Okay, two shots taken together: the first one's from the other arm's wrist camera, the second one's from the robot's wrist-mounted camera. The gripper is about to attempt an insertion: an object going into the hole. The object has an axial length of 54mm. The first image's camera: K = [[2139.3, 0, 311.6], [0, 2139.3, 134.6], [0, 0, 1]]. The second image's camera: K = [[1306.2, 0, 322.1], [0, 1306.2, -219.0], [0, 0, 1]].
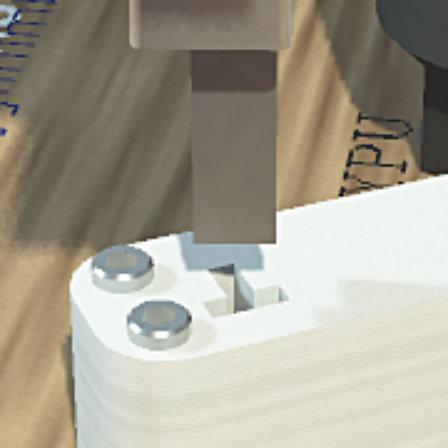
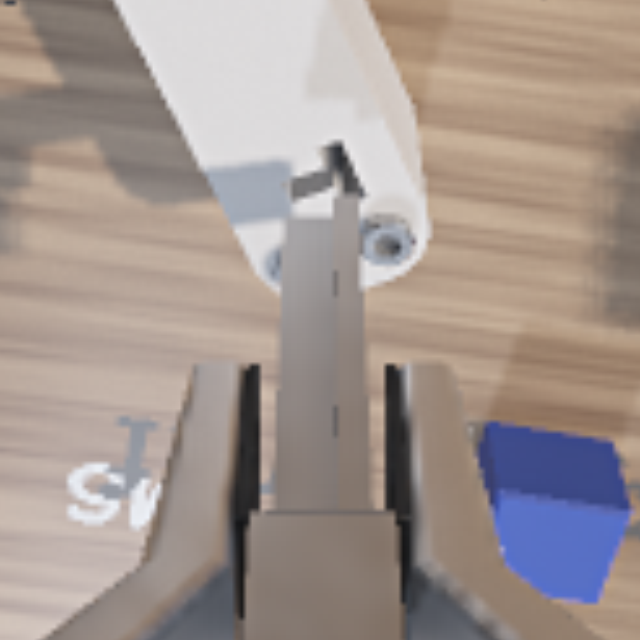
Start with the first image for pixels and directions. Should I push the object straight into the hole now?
Not yet. Roll the object 22° counterclockwise, as seen from its back end. Then slide it straight in.
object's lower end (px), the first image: [234, 222]
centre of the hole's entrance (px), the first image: [236, 287]
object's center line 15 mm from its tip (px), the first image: [234, 78]
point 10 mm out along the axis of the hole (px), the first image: [235, 196]
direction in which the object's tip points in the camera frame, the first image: [-0.02, 0.87, 0.49]
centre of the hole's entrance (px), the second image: [320, 180]
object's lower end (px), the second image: [320, 226]
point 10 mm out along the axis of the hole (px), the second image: [320, 243]
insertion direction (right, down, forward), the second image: [0.00, -0.33, 0.95]
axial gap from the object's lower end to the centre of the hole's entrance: 7 mm
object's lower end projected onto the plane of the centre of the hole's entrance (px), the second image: [320, 181]
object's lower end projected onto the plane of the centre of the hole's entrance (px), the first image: [234, 287]
